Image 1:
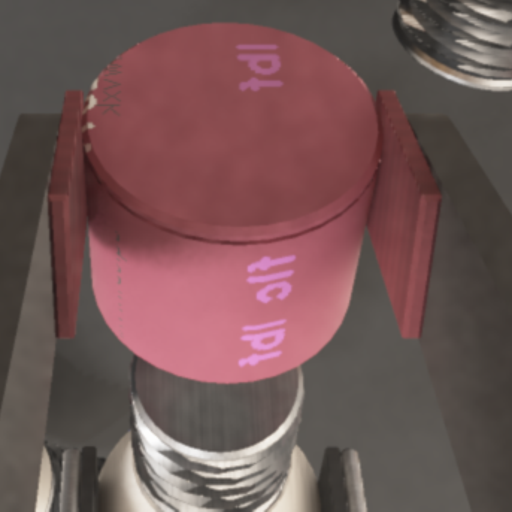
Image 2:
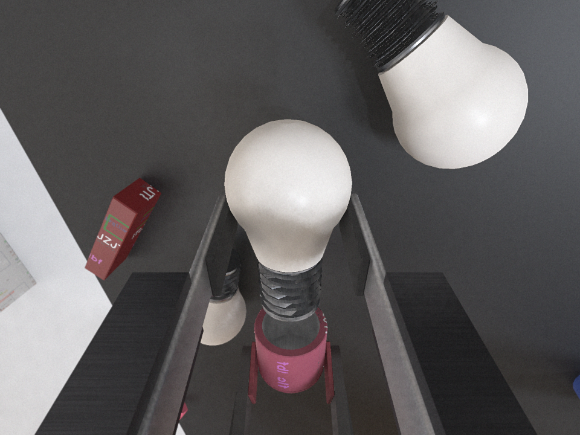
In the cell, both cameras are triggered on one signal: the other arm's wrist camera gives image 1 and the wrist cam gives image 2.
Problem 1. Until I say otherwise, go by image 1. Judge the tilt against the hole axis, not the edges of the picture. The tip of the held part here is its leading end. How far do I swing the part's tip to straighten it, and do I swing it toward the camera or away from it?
3°, away from the camera
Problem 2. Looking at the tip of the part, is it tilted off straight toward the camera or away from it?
Toward
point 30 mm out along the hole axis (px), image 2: (290, 276)
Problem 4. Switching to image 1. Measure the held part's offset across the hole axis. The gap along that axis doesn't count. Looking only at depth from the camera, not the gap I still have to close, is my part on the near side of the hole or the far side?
It's on the near side.
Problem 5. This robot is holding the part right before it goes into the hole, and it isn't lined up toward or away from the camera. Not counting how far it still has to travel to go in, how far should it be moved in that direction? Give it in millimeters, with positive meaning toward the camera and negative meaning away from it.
-3 mm
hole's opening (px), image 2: (290, 323)
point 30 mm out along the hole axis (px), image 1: (212, 390)
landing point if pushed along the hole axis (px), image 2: (290, 330)
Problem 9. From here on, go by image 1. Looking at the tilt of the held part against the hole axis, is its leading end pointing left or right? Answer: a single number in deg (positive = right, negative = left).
0
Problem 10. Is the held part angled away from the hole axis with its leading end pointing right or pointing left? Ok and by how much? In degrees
0°
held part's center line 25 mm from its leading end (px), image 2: (289, 252)
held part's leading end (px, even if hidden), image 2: (290, 299)
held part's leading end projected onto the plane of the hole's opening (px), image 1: (222, 292)
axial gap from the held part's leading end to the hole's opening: 20 mm
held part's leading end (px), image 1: (216, 374)
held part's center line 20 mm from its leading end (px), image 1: (212, 437)
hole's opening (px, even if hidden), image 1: (220, 270)
